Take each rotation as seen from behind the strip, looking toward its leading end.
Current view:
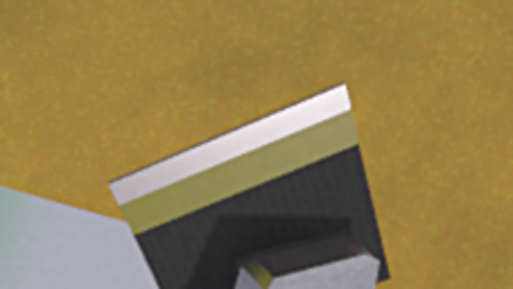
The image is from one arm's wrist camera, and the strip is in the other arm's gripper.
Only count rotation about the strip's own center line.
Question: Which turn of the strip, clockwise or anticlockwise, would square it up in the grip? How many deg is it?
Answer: clockwise, 15°
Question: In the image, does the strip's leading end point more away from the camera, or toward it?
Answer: toward
